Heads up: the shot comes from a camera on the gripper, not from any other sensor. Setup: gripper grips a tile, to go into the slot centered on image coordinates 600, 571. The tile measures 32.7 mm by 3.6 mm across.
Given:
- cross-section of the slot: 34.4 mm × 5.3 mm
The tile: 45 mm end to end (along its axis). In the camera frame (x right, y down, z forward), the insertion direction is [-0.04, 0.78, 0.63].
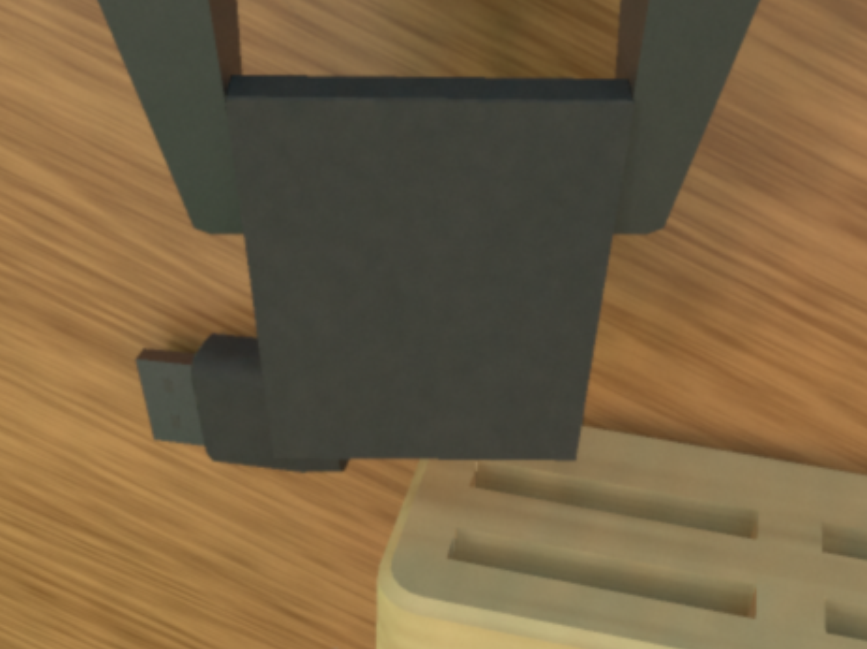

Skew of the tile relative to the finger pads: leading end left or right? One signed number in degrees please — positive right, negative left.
-0.6

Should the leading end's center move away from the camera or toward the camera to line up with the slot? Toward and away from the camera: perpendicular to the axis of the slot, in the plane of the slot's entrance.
Toward

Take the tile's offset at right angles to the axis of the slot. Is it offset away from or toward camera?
Away

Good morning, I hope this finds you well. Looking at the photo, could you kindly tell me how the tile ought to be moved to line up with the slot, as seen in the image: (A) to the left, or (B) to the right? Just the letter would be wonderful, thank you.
B

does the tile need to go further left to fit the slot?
no

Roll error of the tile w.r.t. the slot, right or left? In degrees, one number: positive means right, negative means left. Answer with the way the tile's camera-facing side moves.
13.6

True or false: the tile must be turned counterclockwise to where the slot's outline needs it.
False

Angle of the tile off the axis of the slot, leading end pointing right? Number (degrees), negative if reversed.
0.2

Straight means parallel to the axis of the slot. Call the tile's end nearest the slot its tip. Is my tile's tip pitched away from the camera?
Yes.

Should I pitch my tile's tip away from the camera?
No.

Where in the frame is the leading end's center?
[425, 448]

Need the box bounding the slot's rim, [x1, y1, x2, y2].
[446, 527, 756, 619]

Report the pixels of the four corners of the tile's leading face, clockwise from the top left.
[277, 434], [573, 436], [575, 461], [274, 459]

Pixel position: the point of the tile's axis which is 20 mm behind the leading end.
[427, 313]

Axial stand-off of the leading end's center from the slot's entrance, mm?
12.3 mm

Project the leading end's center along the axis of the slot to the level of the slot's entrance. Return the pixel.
[421, 529]
